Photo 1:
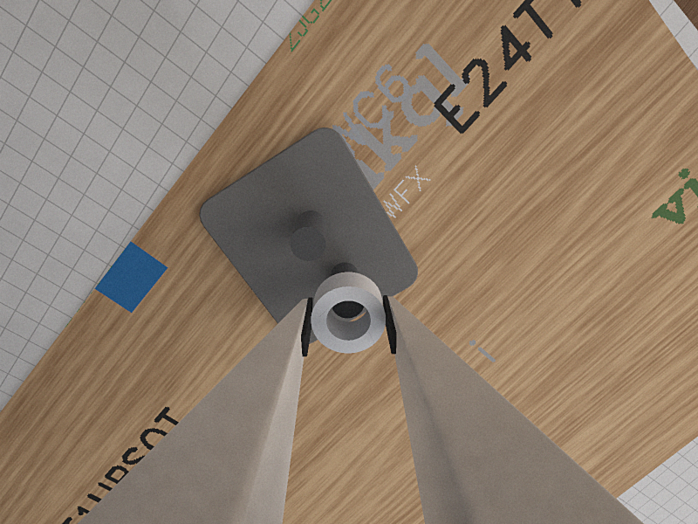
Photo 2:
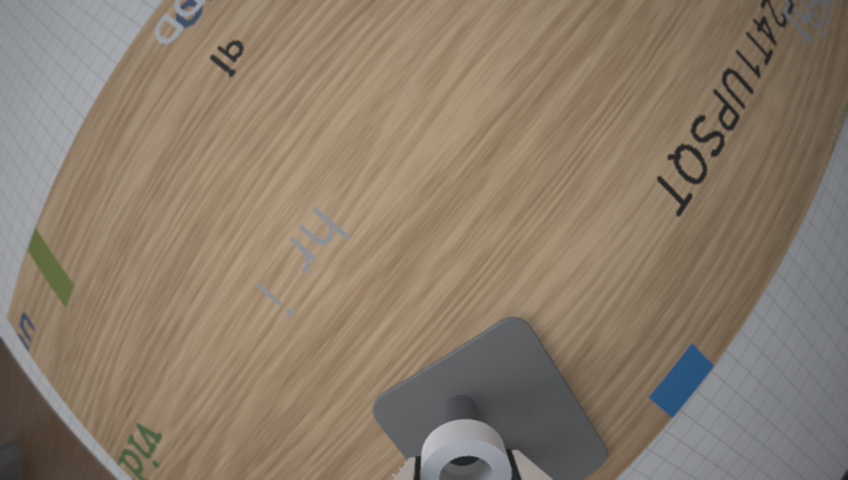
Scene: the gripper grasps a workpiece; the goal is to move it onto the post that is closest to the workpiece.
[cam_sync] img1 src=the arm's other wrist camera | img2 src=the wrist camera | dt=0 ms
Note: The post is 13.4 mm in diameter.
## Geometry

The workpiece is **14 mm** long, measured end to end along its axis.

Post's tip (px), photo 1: (347, 303)
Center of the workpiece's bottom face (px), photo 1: (348, 303)
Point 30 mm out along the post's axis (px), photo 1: (352, 341)
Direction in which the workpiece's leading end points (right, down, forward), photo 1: [-0.03, -0.34, 0.94]
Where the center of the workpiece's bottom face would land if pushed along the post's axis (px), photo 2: (463, 451)
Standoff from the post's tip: 2 mm
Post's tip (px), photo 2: (462, 449)
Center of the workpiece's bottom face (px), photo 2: (463, 455)
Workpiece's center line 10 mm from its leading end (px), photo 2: (465, 470)
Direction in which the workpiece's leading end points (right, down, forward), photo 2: [0.02, -0.02, 1.00]
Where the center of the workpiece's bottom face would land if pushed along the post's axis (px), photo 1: (347, 301)
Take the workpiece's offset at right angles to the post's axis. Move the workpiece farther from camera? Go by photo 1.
Yes
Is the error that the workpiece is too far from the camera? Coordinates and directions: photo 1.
No
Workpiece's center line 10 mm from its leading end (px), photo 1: (348, 315)
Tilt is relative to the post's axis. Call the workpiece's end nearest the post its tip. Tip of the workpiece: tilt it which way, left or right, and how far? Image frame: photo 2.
2° to the right
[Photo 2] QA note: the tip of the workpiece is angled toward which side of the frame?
Left
